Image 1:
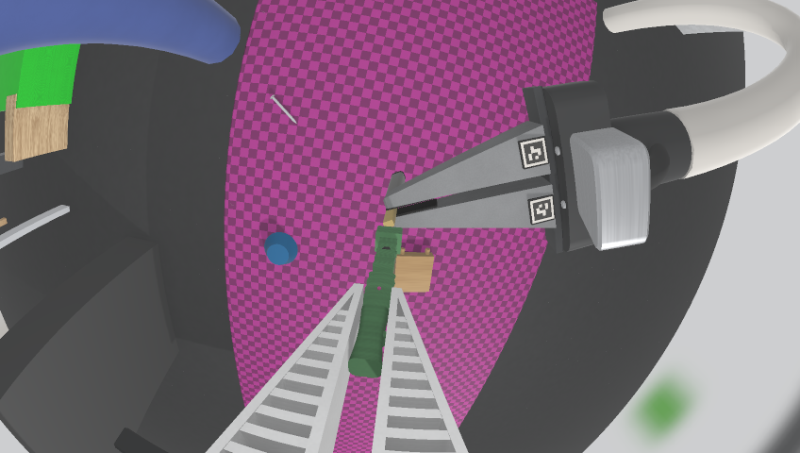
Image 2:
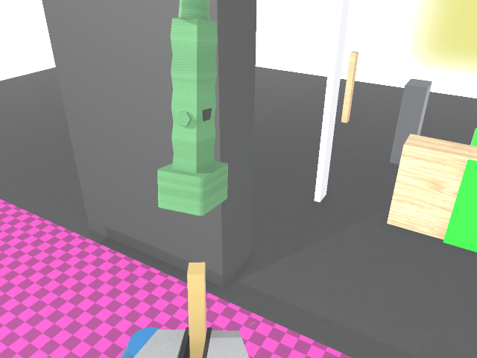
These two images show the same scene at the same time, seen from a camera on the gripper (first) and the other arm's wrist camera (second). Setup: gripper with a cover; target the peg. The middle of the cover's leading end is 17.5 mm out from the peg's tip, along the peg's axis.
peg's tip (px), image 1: (388, 224)
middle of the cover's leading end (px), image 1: (389, 236)
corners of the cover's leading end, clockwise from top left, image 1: (377, 225), (402, 227), (401, 247), (376, 244)
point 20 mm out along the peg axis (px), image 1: (385, 239)
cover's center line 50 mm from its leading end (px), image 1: (379, 289)
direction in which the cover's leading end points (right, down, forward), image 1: [0.04, -0.37, 0.93]
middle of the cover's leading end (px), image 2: (194, 203)
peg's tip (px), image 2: (196, 268)
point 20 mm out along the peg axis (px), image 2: (194, 190)
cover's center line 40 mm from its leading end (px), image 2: (194, 15)
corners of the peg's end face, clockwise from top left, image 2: (188, 262), (205, 262), (204, 274), (187, 274)
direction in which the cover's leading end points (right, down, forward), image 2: [-0.04, 0.96, 0.29]
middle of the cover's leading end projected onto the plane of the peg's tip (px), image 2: (195, 272)
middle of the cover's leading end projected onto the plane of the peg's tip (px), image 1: (391, 223)

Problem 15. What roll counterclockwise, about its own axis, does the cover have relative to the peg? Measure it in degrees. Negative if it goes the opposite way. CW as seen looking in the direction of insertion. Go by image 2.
-26

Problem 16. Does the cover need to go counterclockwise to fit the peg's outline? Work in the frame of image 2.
Yes

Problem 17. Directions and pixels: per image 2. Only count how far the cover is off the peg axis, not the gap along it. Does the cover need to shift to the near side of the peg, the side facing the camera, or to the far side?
far

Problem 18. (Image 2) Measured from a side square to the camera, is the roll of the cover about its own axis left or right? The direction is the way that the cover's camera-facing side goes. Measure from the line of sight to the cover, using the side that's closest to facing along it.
left

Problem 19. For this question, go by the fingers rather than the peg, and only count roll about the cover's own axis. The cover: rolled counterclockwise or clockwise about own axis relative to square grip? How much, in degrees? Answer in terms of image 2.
0°

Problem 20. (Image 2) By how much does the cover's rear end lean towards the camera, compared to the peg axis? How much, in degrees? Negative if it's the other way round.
+1

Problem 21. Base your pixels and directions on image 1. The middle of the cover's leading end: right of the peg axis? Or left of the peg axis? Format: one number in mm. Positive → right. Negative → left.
+2
